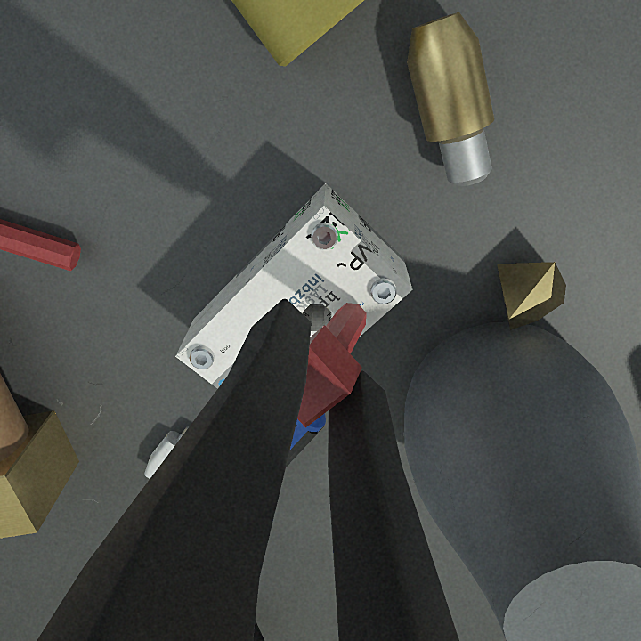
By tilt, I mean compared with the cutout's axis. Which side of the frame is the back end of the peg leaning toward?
Left
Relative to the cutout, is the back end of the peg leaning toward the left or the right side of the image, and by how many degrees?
Toward the left side, 11.2 degrees
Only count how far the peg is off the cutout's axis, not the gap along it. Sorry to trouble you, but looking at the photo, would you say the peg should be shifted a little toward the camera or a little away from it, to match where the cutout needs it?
away
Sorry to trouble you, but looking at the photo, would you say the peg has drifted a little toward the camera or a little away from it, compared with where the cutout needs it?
toward
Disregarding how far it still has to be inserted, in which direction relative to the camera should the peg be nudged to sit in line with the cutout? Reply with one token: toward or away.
away
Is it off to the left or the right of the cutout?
right
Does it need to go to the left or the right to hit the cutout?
left
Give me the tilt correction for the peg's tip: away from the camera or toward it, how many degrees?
Toward the camera, 10.1°
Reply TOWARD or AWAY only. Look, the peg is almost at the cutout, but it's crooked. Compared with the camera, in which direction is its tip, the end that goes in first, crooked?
AWAY
